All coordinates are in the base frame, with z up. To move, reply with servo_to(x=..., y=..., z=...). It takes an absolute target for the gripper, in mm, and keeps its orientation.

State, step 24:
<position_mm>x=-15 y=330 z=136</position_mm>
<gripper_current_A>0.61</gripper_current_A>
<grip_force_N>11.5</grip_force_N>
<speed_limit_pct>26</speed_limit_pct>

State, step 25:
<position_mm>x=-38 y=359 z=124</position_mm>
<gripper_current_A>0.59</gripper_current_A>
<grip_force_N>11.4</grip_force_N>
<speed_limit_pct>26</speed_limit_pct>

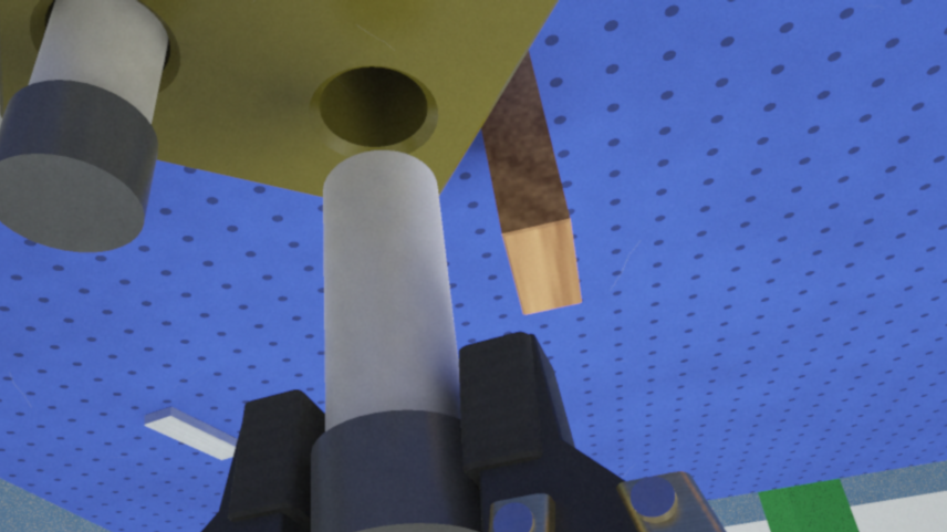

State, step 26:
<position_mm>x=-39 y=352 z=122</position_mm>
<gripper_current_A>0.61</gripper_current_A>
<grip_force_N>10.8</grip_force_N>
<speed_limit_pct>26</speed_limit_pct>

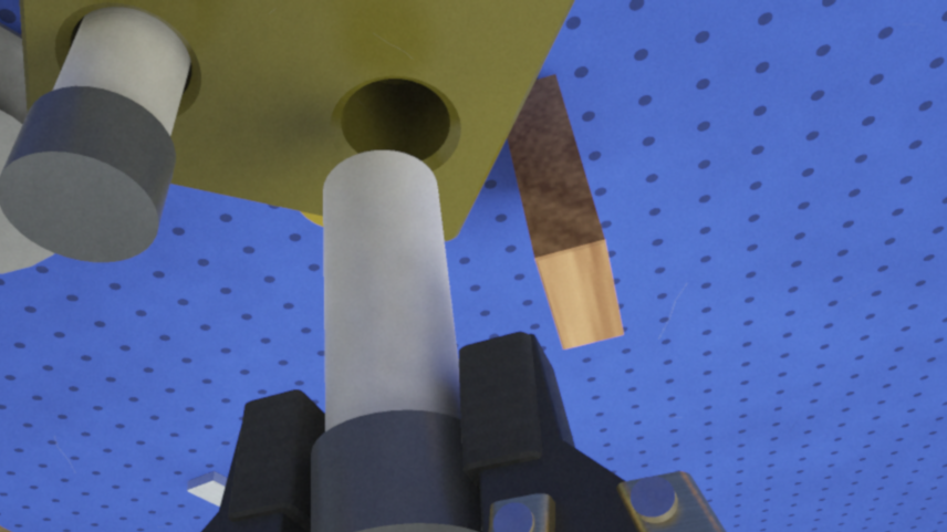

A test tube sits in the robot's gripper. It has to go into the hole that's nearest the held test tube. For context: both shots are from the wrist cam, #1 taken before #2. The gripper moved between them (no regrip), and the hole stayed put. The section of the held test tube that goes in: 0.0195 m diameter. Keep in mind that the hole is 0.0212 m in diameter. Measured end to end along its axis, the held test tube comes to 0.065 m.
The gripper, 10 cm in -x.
servo_to(x=-139, y=352, z=122)

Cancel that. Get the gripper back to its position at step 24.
servo_to(x=-15, y=330, z=136)
